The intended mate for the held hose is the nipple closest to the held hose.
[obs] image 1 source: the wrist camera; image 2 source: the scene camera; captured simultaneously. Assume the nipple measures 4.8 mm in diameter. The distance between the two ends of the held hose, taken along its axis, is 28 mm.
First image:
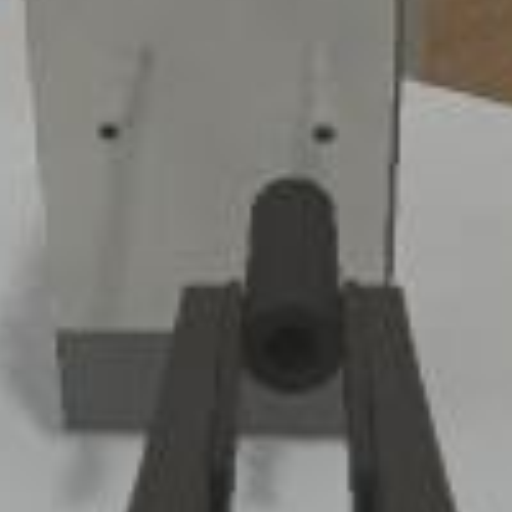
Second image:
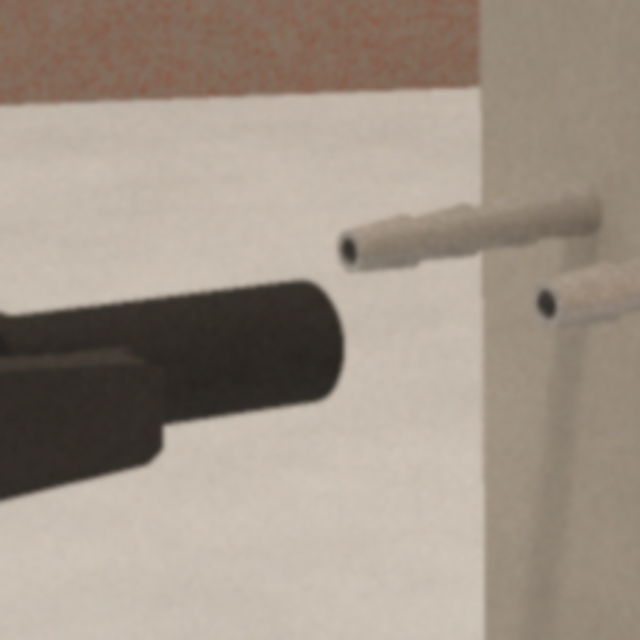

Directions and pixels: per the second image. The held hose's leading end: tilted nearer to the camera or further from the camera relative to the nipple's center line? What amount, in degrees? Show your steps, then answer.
If it were straight, the held hose would be seen about 57° from end-on
It's seen about 55° from end-on
Its rear end leans 57 - 55 = 2° nearer to the camera, so its leading end points further from the camera
So: further, 2°

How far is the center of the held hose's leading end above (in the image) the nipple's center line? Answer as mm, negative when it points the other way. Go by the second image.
0.8

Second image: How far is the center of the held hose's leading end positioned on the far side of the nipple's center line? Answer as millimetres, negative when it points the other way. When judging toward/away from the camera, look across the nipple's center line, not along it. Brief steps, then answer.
The second image: leading end at (310, 340), nipple at (546, 304)
The first image: leading end at (293, 214), nipple at (322, 134)
Let g be the gap along the axis, d the offset away from the second image's camera, and s the offset downward in the second image
s ≈ -0.8 mm
In the second image it looks 17.8 mm out along the axis: 0.79 g + 0.62 d = 17.8
In the first image it looks -3.3 mm across the axis (right is positive): -0.96 d + 0.28 s = -3.3
Solving: g = 20.0 mm, d = 3.2 mm
So: 3.2

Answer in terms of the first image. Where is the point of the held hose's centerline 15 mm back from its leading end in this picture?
(292, 280)

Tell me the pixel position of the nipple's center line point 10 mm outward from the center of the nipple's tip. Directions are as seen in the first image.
(322, 171)

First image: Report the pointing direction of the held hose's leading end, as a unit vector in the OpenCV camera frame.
[0.02, -0.41, 0.91]

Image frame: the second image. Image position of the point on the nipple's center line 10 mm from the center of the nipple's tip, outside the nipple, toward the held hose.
(444, 325)

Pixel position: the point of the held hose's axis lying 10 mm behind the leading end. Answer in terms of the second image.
(200, 356)

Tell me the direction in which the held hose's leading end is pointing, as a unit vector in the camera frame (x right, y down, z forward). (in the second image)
[0.83, -0.16, 0.53]

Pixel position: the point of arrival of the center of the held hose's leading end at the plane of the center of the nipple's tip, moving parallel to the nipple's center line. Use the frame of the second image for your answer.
(520, 298)

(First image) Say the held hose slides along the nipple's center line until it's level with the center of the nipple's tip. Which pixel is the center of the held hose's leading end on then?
(296, 135)

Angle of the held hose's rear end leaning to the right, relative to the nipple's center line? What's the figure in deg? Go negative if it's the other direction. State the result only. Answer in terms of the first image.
1
